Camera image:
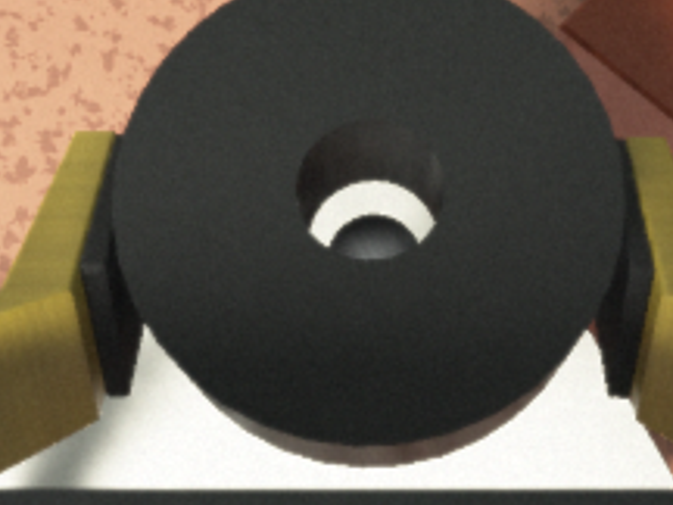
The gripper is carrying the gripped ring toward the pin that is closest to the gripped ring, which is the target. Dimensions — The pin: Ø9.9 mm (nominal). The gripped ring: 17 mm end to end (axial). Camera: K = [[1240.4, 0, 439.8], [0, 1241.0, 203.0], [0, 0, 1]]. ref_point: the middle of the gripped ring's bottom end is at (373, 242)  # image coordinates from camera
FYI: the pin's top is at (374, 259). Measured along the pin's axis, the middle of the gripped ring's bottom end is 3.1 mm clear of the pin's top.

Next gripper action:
It's lined up and straight, so guide it straight on.
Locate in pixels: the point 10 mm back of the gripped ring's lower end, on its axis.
(371, 212)
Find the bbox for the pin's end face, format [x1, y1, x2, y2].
[326, 214, 421, 305]
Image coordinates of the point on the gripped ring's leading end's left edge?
(149, 252)
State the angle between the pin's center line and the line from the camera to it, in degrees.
15 deg
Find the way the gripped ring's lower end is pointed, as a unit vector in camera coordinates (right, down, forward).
[-0.04, 0.31, 0.95]
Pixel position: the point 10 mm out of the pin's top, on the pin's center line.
(372, 231)
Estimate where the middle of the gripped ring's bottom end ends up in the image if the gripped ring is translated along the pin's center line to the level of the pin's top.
(373, 250)
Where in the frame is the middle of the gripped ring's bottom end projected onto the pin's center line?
(373, 251)
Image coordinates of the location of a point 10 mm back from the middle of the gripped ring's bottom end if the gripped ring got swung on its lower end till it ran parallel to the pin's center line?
(372, 212)
